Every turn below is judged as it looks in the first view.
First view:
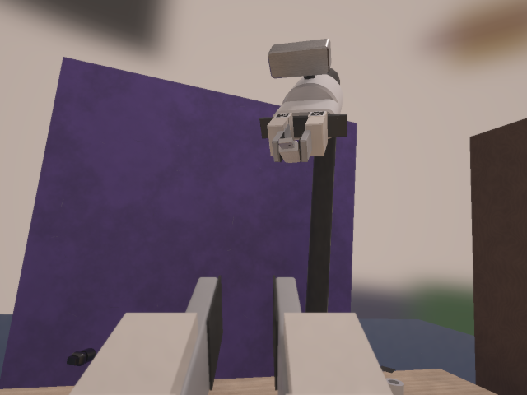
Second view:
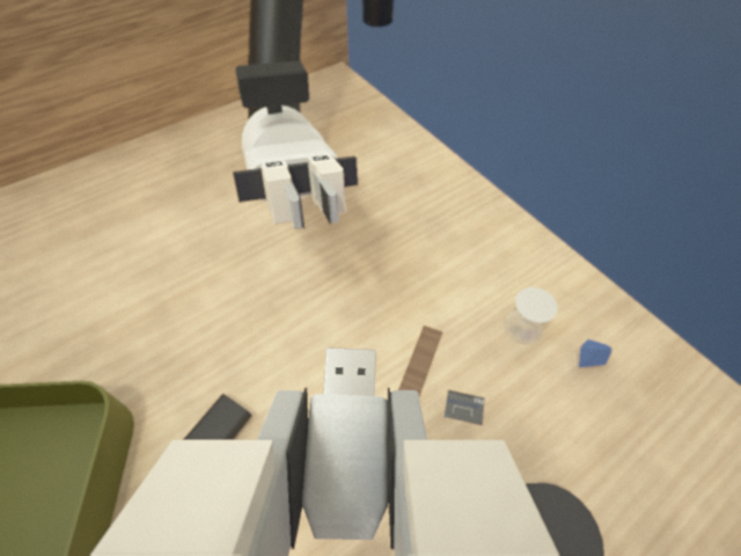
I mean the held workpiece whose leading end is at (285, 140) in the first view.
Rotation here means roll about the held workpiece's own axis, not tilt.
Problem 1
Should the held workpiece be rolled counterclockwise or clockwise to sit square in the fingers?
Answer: clockwise
